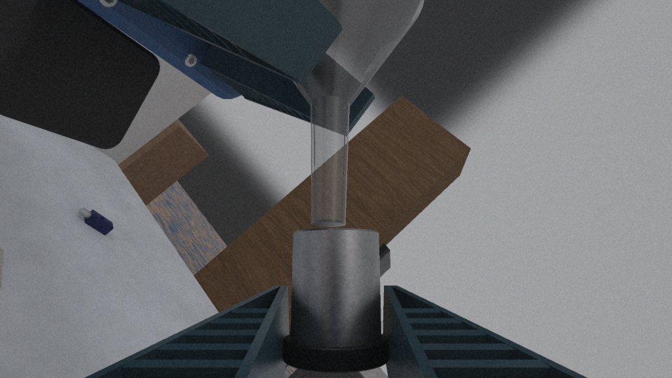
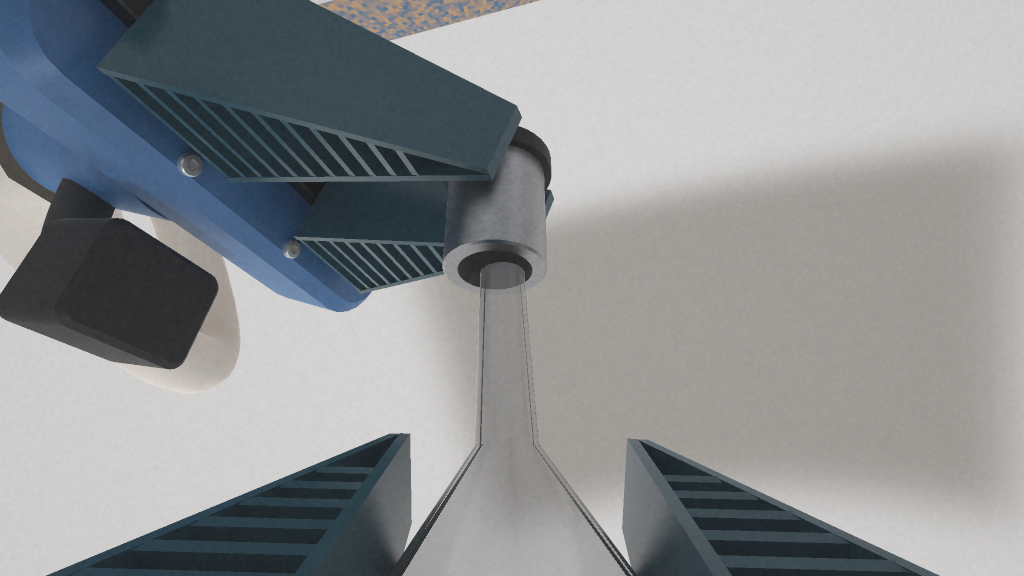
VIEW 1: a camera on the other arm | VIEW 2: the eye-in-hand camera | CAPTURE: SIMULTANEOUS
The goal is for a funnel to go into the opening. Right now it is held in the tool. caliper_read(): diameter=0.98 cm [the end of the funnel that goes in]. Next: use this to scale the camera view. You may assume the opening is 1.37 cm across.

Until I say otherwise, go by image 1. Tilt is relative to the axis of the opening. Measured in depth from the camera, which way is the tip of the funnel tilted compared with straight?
Toward the camera
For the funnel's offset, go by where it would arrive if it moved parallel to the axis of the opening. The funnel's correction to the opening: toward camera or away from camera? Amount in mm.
Toward camera, 2 mm.
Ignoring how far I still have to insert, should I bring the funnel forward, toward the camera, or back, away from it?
I should bring it forward.
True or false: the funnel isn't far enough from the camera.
False
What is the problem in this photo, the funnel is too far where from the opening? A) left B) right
A
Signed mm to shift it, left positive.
-2 mm
